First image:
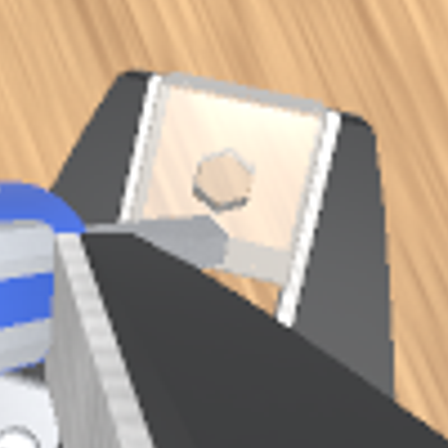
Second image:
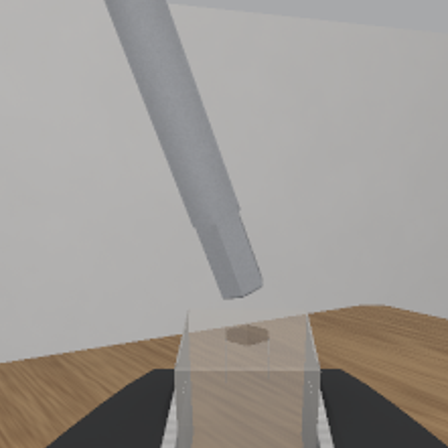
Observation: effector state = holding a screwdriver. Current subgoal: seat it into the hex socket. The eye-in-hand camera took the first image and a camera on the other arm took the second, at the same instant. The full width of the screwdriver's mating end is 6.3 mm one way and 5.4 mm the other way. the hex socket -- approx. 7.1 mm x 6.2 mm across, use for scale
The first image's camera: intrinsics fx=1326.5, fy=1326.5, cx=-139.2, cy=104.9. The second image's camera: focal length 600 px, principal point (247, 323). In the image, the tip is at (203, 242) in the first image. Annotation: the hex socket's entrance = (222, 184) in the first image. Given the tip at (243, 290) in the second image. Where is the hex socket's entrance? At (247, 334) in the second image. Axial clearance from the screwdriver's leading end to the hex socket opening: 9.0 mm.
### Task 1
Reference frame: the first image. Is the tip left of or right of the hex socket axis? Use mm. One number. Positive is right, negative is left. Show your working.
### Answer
Tip at (203, 242), hex socket at (222, 184)
Gap along the axis ≈ 9.0 mm
Pushed straight in, it lands at (207, 228)
Its miss has a component of 13.6 px left
Scale that way ≈ 9.07 px/mm
Offset = 13.6 / 9.07 = 1.5 mm
Answer: -1.5

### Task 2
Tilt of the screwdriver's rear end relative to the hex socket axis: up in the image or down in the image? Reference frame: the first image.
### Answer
up

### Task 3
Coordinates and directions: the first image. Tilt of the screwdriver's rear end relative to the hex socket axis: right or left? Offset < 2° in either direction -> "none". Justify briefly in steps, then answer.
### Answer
Tip at (203, 242)
30 mm back along its center line: (75, 263)
If it were straight, that would be at (183, 301)
The difference has a component of 110.7 px left
At about 11.53 px/mm, that's 110.7 / 11.53 = 9.6 mm
Its rear end leans asin(9.6 / 30) = 19° that way, so its tip points right
Answer: left

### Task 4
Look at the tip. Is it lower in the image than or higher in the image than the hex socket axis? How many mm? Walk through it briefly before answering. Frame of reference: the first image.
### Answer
Tip at (203, 242), hex socket at (222, 184)
Gap along the axis ≈ 9.0 mm
Pushed straight in, it lands at (207, 228)
Its miss has a component of 45.3 px down in the image
Scale that way ≈ 8.69 px/mm
Offset = 45.3 / 8.69 = 5.2 mm
Answer: 5.2 mm lower
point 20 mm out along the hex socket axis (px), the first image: (213, 210)
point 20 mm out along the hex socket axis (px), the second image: (247, 195)
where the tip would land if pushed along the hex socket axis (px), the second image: (243, 352)

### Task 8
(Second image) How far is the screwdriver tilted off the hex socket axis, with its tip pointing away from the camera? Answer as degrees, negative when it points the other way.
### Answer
-1
